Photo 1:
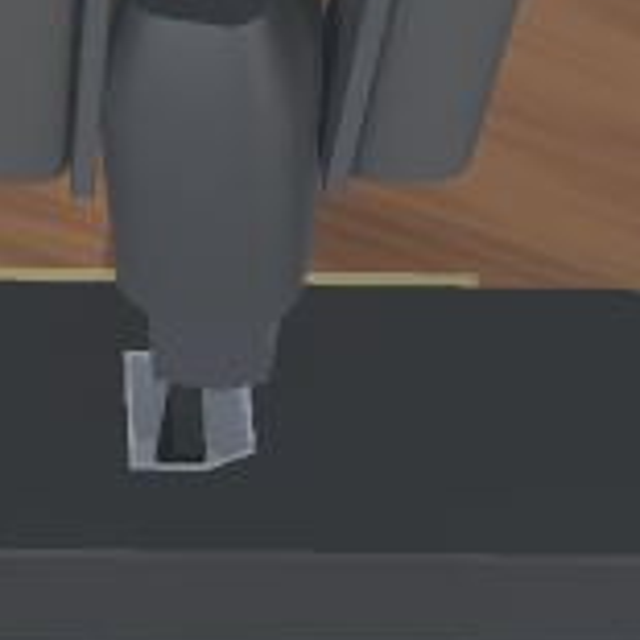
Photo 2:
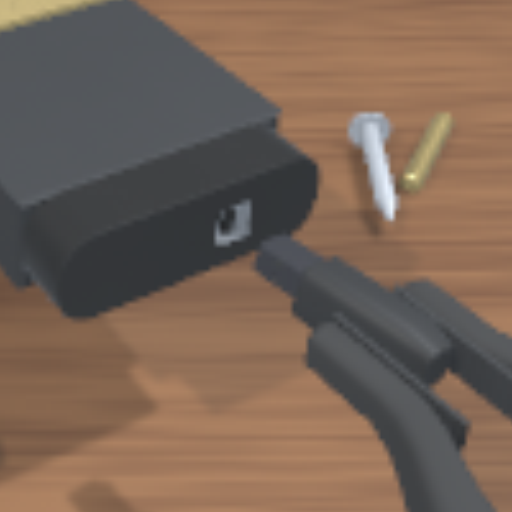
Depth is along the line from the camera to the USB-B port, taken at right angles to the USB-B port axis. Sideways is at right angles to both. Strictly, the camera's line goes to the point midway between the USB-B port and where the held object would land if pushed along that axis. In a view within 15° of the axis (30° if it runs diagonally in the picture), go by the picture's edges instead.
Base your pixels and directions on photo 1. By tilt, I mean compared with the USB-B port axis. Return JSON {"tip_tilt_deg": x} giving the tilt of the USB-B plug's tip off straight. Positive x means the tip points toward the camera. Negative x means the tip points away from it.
{"tip_tilt_deg": -3.0}
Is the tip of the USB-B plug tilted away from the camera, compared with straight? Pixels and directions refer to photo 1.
Yes
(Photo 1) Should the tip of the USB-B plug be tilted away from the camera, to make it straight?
No
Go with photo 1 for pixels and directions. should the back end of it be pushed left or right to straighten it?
right
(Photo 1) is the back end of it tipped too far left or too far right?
left
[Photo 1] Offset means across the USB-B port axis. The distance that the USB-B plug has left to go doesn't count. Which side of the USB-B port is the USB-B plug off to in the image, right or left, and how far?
Right, 1.0 mm
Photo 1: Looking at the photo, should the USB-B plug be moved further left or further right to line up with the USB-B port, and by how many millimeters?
Further left, 1.0 mm
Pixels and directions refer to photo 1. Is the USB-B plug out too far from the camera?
No
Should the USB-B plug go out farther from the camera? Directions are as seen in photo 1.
Yes
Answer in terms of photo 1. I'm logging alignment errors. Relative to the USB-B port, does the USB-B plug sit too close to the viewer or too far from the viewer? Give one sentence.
It sits too close to the viewer.
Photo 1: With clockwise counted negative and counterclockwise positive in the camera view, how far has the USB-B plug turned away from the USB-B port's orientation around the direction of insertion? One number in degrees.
-14.3°
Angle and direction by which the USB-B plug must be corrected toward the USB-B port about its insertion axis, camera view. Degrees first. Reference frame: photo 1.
14.3° counterclockwise
